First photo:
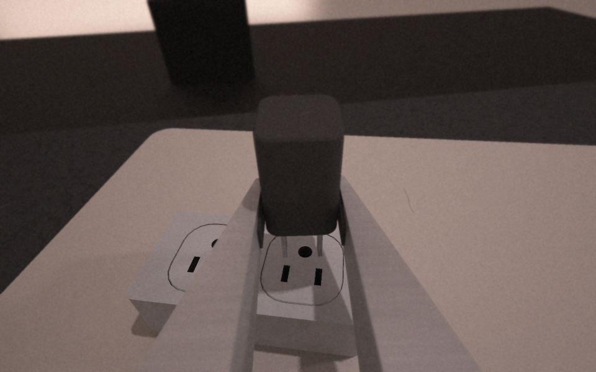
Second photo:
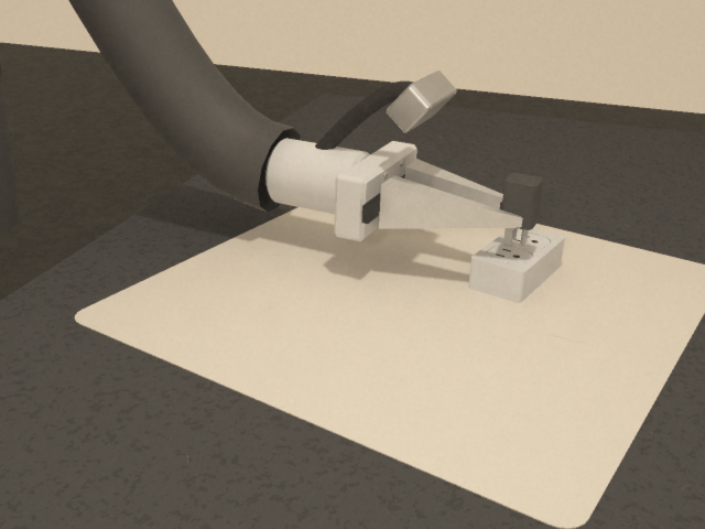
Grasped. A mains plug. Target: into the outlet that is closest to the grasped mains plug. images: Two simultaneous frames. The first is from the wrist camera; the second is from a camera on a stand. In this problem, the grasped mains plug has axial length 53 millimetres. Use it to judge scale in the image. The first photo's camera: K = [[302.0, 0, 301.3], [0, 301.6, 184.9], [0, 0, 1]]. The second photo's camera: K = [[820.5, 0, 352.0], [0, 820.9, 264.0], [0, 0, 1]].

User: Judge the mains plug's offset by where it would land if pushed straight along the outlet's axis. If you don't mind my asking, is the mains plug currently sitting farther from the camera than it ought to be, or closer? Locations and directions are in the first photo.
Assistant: farther

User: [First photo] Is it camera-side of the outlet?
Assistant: No.

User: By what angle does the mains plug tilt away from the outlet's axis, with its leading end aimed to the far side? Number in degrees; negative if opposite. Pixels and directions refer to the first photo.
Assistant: 0

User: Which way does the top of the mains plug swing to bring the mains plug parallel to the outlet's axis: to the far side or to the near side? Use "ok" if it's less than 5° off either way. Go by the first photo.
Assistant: ok

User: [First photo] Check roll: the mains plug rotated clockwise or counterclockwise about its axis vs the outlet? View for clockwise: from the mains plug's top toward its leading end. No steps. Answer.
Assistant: Counterclockwise

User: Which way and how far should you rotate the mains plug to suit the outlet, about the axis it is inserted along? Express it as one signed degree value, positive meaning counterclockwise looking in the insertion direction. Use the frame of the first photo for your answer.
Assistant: -9°

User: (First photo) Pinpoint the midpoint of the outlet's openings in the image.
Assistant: (303, 263)

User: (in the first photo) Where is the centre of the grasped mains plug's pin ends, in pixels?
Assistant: (301, 239)

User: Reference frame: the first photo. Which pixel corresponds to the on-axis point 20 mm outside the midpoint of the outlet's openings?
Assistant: (302, 230)

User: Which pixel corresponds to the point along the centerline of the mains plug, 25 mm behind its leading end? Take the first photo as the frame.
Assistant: (300, 191)

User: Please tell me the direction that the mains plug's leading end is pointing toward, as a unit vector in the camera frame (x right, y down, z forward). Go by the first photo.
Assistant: [0.02, 0.76, 0.65]

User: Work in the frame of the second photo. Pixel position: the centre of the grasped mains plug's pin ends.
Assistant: (515, 243)

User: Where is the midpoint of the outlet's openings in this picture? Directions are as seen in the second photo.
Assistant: (509, 254)

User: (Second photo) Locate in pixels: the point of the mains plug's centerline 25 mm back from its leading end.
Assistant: (519, 213)

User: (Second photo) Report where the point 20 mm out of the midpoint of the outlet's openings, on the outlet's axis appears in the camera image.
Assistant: (512, 230)

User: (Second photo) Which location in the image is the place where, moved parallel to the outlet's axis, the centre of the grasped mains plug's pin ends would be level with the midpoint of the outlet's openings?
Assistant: (514, 255)

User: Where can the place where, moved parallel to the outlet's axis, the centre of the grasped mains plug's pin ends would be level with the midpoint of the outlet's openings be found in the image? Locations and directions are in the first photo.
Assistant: (302, 255)

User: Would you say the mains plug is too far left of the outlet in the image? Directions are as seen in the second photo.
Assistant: No

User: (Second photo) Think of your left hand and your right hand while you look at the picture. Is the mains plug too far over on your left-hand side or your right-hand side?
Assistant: It's too far over on the right-hand side.
